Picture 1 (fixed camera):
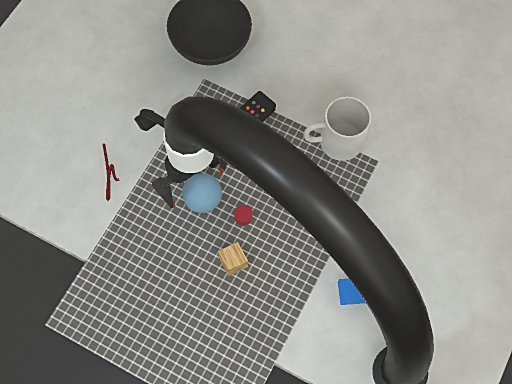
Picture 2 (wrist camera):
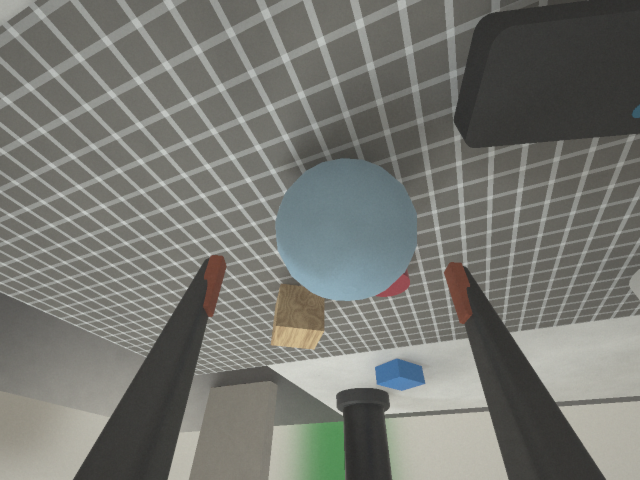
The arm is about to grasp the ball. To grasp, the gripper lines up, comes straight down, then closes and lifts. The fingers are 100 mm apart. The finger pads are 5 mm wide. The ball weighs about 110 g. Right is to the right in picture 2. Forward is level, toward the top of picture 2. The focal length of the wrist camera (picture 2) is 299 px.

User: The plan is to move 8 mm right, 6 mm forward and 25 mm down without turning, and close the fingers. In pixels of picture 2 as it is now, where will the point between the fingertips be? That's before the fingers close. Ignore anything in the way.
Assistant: [352, 216]

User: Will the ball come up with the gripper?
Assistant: Yes

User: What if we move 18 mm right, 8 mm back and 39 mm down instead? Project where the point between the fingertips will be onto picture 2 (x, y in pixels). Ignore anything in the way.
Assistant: [367, 217]

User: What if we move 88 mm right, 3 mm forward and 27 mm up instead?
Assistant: [568, 319]
